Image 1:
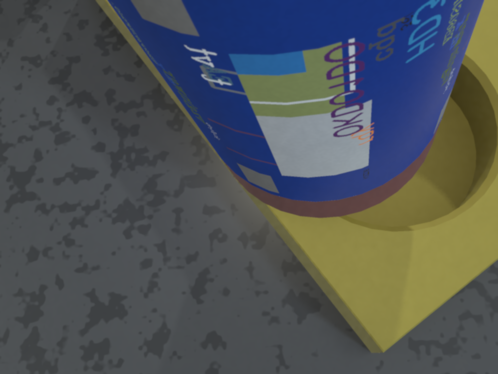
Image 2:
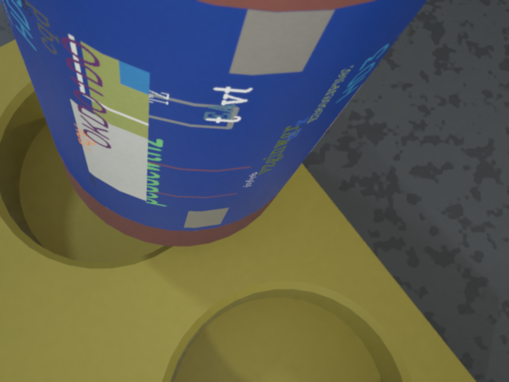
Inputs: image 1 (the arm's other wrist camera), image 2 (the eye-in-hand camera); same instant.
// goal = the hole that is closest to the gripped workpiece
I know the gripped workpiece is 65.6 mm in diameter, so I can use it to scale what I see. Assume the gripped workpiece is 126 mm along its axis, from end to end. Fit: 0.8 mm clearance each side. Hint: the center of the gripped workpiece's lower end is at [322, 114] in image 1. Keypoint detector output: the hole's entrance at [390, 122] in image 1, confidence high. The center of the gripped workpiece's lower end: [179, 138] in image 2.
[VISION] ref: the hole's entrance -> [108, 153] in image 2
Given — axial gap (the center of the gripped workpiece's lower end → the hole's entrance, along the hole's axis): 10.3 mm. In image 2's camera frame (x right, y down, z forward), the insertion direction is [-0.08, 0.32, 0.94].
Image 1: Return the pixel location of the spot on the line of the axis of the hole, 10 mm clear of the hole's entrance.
[396, 108]

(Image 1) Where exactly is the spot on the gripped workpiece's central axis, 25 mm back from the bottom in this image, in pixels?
[316, 72]

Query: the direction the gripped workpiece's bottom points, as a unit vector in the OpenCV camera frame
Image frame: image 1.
[0.20, 0.30, 0.93]

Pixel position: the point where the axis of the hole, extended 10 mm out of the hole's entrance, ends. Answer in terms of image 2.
[102, 140]

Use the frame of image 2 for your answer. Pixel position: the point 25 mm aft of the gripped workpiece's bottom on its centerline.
[186, 96]

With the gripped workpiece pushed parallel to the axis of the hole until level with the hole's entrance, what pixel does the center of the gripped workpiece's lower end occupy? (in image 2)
[181, 151]

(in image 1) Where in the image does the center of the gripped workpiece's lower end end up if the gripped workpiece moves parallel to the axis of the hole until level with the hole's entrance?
[320, 128]

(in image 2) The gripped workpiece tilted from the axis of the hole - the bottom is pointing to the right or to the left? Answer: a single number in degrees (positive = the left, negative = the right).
7

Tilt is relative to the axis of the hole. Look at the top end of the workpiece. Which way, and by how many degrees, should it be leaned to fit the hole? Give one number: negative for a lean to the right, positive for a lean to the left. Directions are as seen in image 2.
+7°

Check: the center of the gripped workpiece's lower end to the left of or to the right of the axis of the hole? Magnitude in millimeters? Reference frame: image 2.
21.2 mm right

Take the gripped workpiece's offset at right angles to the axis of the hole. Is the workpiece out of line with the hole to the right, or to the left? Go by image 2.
right

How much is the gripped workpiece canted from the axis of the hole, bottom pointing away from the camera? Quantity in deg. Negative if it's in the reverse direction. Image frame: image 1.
3
